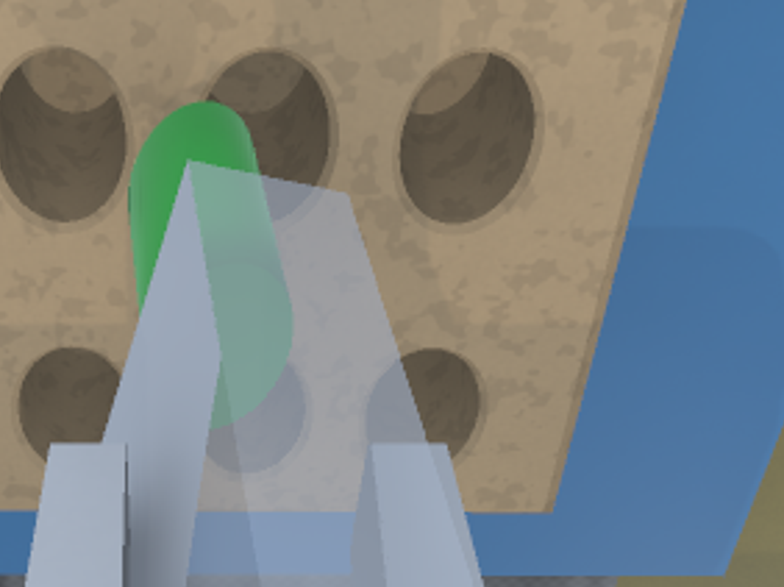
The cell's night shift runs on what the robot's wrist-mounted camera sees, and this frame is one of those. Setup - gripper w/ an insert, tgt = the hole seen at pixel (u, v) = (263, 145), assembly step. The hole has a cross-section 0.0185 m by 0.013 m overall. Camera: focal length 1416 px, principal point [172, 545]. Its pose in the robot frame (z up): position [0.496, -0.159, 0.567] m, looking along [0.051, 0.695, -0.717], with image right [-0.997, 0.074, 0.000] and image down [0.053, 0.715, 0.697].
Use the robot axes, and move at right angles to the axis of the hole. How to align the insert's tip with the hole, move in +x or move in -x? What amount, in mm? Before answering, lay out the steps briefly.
Move right ≈ 7.3 mm, along [-1.00, 0.00, 0.00]
Move away from the camera ≈ 0.0 mm, along [0.00, 1.00, 0.00]
x: 7.3 × -1.0 + 0.0 × 0.0 = -7.3 mm
Answer: -x, 7.3 mm

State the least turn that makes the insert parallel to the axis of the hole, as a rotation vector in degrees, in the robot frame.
[0, 4, 0]

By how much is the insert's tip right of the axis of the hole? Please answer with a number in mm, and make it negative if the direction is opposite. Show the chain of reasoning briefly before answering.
Tip at [189, 179], hole at [263, 145]
Gap along the axis ≈ 5.5 mm
Pushed straight in, it lands at [189, 150]
Its miss has a component of 74.5 px left
Scale that way ≈ 10.21 px/mm
Offset = 74.5 / 10.21 = 7.3 mm
Answer: -7.3

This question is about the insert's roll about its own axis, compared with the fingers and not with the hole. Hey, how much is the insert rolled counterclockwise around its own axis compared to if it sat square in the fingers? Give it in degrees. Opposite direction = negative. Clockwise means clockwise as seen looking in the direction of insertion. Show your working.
Across its tip, its midline runs from [134, 168] to [244, 190]
Square in the fingers, that would run from [132, 181] to [246, 177]
So it's rolled about 15° clockwise
Answer: -15

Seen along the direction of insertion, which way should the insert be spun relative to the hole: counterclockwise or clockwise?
It should be spun counterclockwise.

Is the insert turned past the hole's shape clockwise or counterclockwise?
clockwise

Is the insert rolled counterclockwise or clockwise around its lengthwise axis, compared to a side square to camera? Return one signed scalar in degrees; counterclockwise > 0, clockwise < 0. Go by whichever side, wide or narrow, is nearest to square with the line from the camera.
-24

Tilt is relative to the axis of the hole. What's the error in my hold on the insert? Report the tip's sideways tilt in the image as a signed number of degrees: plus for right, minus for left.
-4°

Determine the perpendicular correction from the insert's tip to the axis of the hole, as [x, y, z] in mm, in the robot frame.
[-7.3, 0.0, 0.0]

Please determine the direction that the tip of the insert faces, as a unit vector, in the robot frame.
[0.08, -0.01, -1.00]

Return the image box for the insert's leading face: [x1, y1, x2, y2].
[130, 101, 250, 251]

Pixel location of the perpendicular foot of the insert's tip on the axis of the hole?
[266, 174]
